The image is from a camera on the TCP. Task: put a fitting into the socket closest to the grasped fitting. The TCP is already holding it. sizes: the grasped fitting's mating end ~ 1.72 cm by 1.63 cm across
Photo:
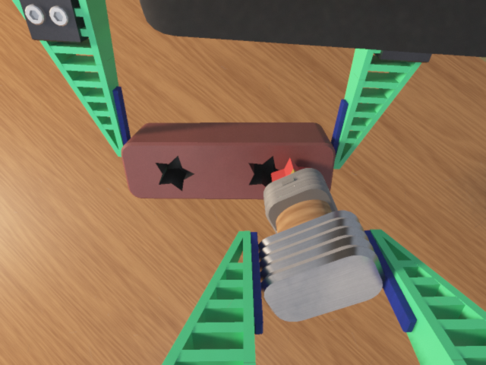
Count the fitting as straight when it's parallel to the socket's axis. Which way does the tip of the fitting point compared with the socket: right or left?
Left

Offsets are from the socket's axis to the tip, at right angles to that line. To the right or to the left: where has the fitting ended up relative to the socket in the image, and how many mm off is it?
To the right, 10.8 mm

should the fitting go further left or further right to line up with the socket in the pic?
further left

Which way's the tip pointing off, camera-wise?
Toward the camera.

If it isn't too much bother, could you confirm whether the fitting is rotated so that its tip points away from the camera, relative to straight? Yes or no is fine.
No

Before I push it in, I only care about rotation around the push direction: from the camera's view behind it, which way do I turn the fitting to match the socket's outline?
Clockwise
